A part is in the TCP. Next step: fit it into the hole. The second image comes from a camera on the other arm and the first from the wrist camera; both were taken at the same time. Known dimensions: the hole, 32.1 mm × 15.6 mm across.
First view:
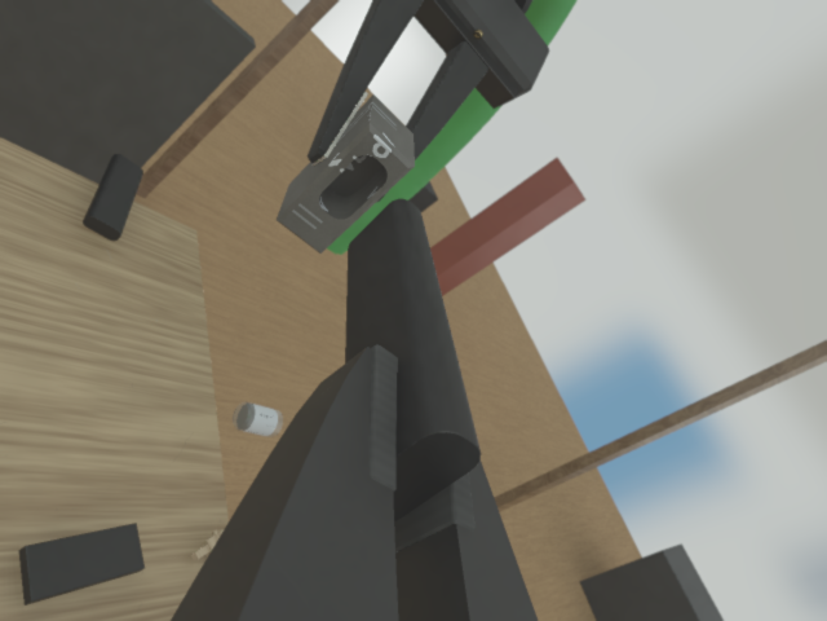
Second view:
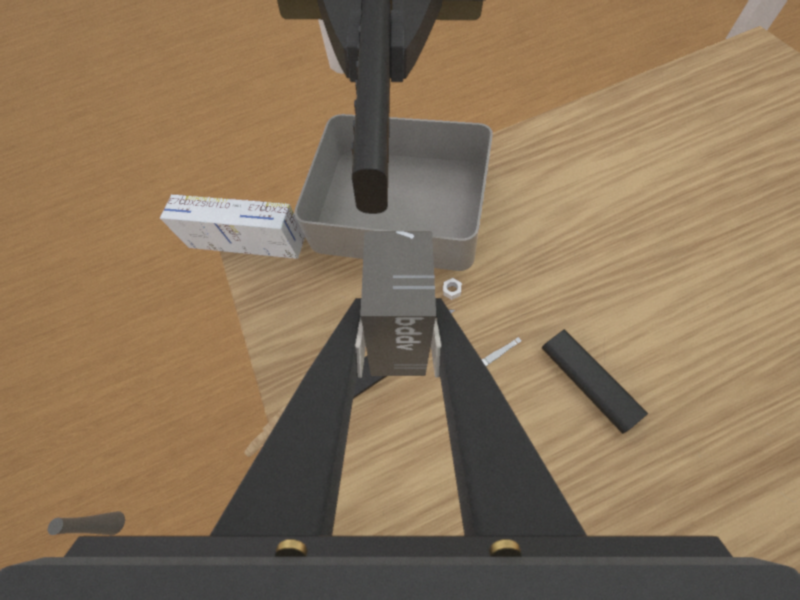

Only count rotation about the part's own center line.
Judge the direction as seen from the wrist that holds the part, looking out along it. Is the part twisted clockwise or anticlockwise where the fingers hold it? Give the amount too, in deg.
0.0 deg
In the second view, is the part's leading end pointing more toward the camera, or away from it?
Toward
